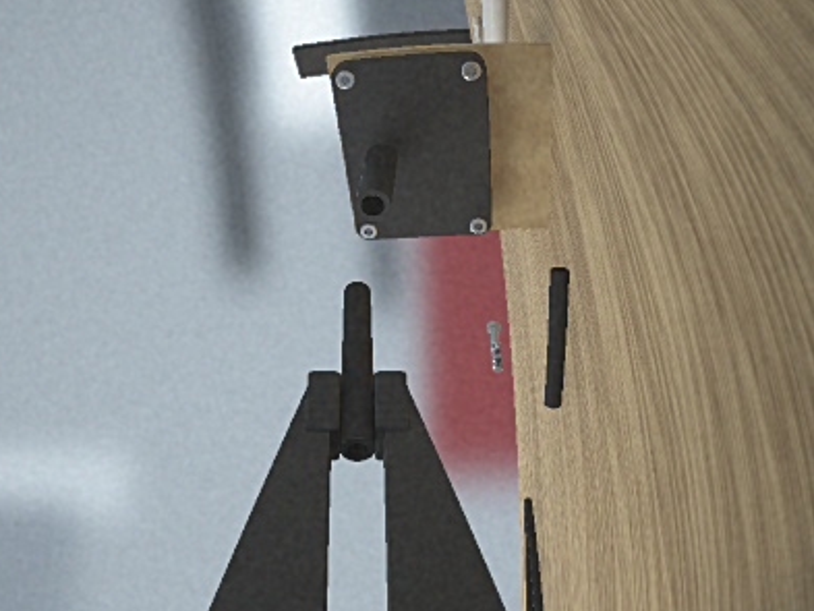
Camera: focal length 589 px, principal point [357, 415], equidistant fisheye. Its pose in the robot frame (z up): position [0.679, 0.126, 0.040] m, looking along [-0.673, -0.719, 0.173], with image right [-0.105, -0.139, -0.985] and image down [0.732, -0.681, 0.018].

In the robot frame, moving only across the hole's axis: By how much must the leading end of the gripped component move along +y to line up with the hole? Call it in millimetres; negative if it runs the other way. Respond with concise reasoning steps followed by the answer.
Move right ≈ -0.2 mm, along [0.00, -0.28, -0.96]
Move to the far side ≈ -2.5 mm, along [0.00, -0.96, 0.28]
y: -0.2 × -0.28 + -2.5 × -0.96 = 2.5 mm
Answer: 2.5
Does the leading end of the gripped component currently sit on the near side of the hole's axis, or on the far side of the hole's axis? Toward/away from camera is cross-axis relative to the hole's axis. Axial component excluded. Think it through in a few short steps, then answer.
Tip at [357, 292], hole at [372, 206]
Gap along the axis ≈ 44.3 mm
Pushed straight in, it lands at [372, 213]
Its miss has a component of 6.9 px to the far side
Scale that way ≈ 2.76 px/mm
Offset = 6.9 / 2.76 = 2.5 mm
Answer: Far side
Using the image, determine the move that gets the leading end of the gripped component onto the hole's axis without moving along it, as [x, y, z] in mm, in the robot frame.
[0.0, 2.5, -0.5]
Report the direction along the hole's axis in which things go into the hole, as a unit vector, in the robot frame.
[-1.00, 0.00, 0.00]
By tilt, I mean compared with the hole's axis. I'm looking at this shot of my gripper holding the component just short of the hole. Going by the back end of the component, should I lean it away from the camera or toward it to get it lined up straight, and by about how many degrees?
Away from the camera, 3°
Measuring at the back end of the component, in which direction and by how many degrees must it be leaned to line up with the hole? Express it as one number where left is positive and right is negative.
+6°
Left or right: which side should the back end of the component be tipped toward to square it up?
Left
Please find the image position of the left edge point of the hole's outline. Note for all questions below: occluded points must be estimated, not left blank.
[361, 203]
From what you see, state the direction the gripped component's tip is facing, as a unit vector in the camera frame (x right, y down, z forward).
[0.00, -0.71, 0.71]
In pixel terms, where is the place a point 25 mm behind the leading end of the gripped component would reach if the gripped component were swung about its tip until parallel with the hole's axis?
[345, 356]
